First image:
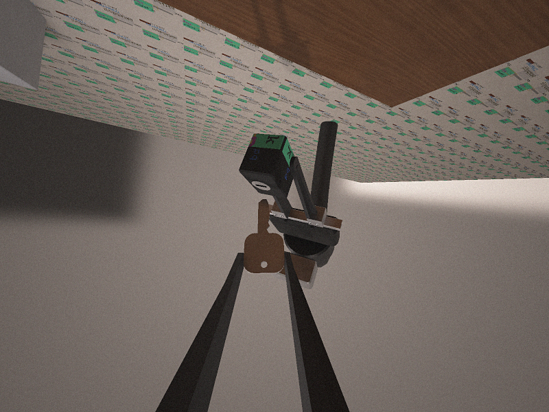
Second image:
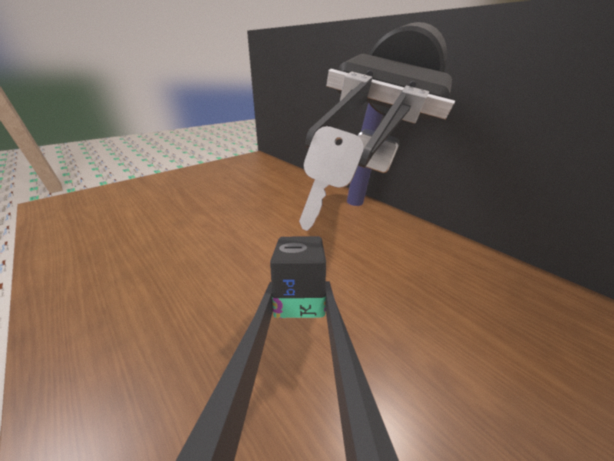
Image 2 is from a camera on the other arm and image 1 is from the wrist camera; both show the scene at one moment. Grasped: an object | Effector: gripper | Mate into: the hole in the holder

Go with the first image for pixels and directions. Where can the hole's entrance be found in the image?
(261, 185)
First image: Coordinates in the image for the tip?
(264, 199)
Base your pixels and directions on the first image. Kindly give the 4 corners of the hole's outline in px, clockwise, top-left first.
(254, 184), (265, 186), (267, 187), (256, 185)
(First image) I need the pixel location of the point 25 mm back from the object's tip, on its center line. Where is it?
(264, 232)
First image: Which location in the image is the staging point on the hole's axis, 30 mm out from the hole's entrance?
(247, 223)
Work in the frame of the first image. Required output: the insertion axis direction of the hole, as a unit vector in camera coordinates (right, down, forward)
[0.31, -0.91, 0.26]
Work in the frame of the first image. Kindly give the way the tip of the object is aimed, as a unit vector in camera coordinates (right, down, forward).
[-0.01, -0.89, 0.45]
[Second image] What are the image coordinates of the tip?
(305, 229)
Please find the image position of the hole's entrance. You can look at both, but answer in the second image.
(293, 247)
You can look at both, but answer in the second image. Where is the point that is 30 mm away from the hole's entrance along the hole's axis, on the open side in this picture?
(291, 191)
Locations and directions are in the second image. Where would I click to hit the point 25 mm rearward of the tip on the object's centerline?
(322, 184)
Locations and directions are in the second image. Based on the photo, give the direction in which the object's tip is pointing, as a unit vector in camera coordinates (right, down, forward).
[-0.35, 0.92, 0.19]
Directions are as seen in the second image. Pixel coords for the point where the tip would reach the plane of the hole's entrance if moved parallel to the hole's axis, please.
(305, 247)
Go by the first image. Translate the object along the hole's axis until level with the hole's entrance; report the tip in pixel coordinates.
(269, 187)
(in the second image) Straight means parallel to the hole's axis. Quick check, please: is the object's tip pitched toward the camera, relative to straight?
Yes
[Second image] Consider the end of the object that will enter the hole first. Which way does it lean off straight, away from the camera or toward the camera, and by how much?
Toward the camera, 4°
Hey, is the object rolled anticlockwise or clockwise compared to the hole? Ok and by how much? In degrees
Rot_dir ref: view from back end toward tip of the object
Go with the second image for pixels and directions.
Hard to tell from this view: probably between 39° clockwise and 10° clockwise. I'd look again from closer, or from another side.
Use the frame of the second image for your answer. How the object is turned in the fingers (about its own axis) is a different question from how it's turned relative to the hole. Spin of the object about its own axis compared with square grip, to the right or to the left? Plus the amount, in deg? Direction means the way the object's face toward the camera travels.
Can't tell exactly from this view: probably between 4° left and 24° right. I'd look again from closer, or from another side.
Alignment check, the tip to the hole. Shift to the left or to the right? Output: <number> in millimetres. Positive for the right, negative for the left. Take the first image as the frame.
-5.9
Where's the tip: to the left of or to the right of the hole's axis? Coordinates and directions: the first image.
right
